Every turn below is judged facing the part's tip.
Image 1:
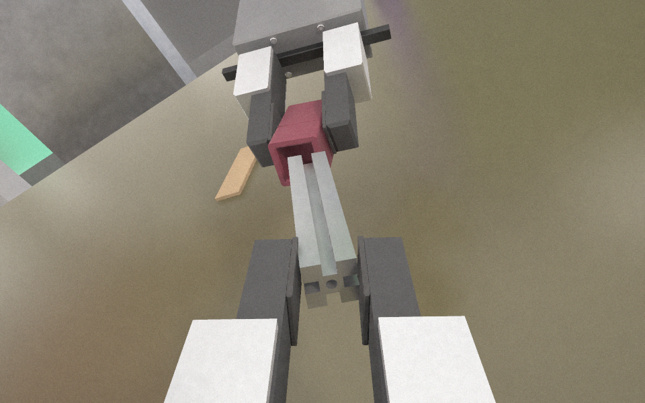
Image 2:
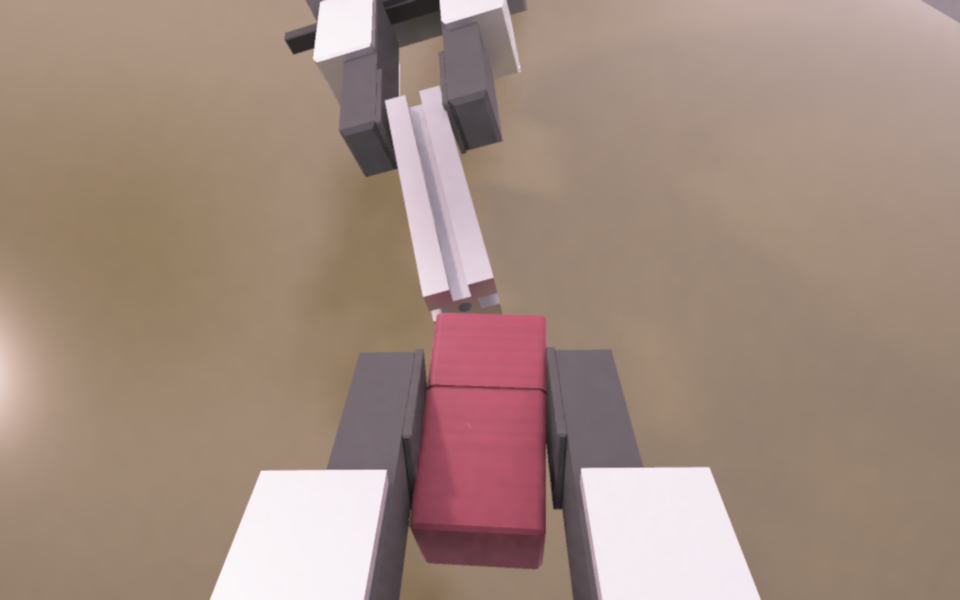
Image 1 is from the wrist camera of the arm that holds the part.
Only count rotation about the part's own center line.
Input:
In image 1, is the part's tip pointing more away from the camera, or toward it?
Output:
Away

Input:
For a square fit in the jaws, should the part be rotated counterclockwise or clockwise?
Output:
Counterclockwise

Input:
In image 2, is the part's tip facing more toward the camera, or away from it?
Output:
Toward
